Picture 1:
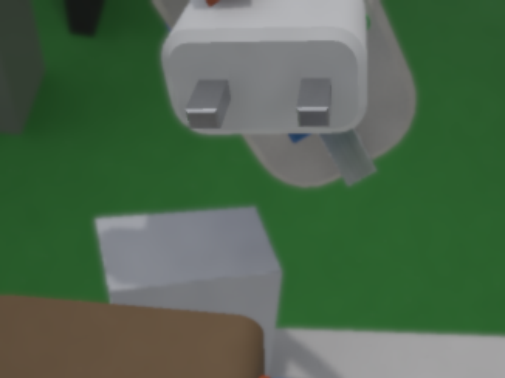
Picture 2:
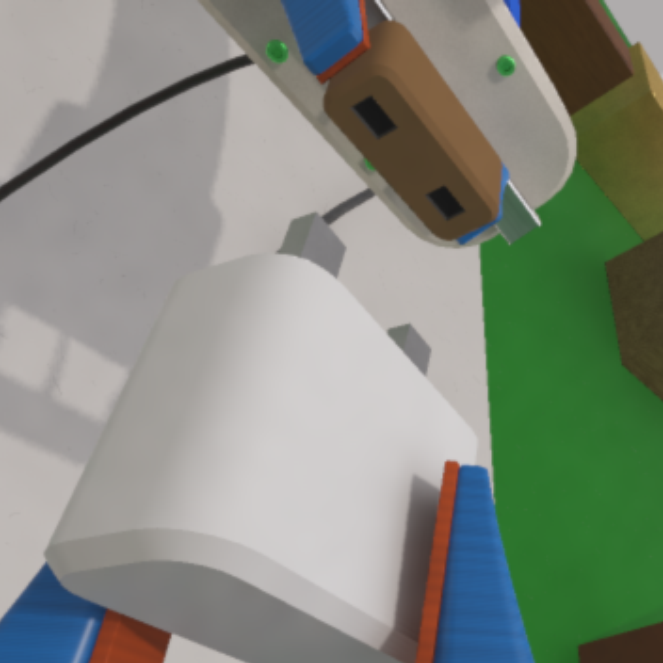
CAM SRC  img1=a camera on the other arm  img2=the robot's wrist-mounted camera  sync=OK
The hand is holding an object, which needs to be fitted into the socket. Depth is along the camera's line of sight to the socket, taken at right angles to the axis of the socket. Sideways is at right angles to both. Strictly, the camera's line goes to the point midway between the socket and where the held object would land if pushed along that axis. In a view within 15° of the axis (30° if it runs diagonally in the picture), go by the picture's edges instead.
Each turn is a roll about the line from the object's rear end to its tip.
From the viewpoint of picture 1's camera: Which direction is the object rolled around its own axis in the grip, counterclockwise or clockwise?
Clockwise
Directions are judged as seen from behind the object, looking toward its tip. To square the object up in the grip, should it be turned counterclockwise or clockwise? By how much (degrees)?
Clockwise, 26 degrees
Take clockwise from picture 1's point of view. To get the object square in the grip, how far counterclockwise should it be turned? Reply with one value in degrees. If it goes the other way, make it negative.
26
